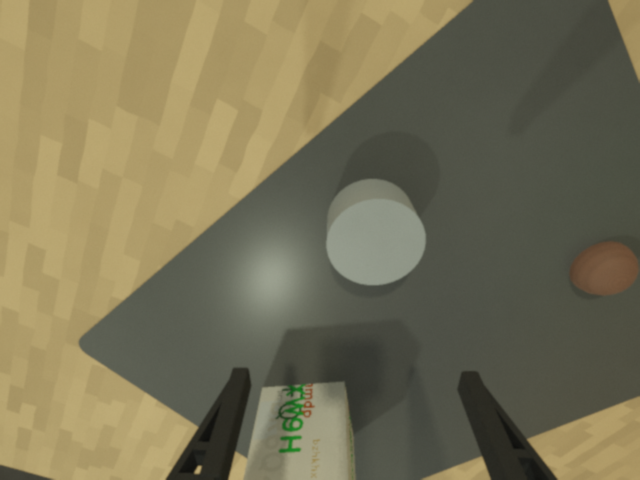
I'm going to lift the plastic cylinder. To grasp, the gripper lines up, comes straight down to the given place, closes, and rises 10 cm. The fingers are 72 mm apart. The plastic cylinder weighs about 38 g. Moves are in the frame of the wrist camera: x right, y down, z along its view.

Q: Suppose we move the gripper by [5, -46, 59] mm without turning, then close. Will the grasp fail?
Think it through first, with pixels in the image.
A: Open fingertips: [282, 243] and [421, 244]
Their height above the table: 8 mm
Way in: clear.
The fingers overlap it by 18 mm from their tips.
Width at the pads: 42 mm
Once gripped, the pads press on it about 15° from head-on.
Weight: about 38 g
Center of mass: [372, 231], 10 mm horizontally from the middle of where it's gripped
The pads can hold that.
Answer: No

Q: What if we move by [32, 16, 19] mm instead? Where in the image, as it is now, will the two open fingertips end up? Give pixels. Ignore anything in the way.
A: [339, 396] and [519, 399]

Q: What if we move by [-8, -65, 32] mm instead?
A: [247, 201] and [411, 201]
